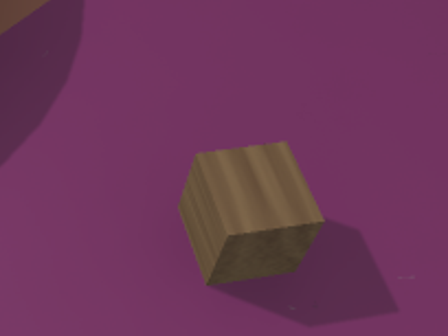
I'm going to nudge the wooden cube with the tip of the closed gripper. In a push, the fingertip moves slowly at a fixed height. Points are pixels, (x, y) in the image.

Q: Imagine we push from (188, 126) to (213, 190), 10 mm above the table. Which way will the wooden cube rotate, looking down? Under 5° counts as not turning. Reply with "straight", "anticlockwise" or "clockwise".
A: anticlockwise
